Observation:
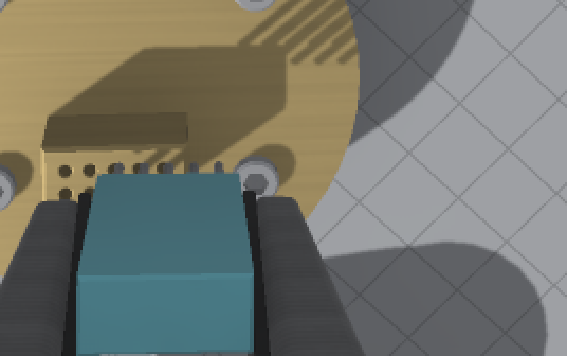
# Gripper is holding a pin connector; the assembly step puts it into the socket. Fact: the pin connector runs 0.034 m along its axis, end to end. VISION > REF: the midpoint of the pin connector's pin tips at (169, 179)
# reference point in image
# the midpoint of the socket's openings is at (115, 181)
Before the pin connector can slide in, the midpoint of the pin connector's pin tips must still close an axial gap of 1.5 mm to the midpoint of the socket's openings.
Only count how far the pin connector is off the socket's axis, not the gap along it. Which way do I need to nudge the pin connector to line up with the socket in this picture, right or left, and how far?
Left, 5.5 mm

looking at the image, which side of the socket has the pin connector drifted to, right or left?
right

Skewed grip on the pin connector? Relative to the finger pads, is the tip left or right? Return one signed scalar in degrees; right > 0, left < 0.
0

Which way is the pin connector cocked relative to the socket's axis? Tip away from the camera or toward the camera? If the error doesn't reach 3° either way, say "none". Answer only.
Away

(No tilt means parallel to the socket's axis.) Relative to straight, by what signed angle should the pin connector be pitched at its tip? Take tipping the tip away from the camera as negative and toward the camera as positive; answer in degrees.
+10°

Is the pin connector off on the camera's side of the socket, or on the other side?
the camera's side

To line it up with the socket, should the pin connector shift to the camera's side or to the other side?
the other side

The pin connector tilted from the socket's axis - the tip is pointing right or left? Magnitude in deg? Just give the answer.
Right, 1°
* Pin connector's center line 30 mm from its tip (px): (165, 294)
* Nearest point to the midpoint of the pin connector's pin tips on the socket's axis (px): (114, 188)
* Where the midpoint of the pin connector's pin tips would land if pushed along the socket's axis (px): (169, 172)
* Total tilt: 10°
